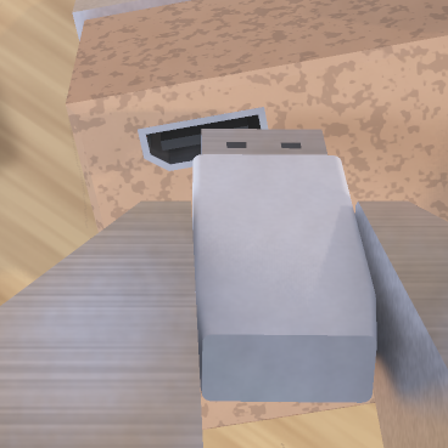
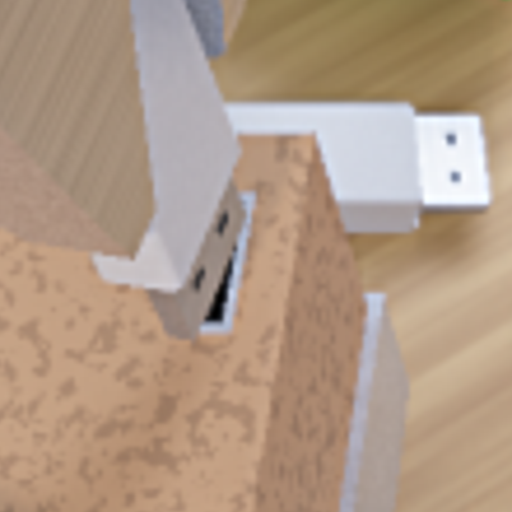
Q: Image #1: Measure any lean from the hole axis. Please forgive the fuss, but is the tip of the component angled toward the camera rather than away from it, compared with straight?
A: Yes
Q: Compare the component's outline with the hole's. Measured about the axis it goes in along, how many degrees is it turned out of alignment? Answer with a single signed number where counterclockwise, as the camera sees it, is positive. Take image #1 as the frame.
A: -11 degrees
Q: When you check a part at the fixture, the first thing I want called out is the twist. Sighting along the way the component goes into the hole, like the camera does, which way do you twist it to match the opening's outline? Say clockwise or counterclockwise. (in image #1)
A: counterclockwise
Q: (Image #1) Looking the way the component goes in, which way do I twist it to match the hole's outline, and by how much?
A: Counterclockwise, 11°
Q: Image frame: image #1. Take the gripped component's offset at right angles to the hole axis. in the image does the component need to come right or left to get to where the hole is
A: left
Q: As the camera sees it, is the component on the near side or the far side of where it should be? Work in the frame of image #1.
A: the near side
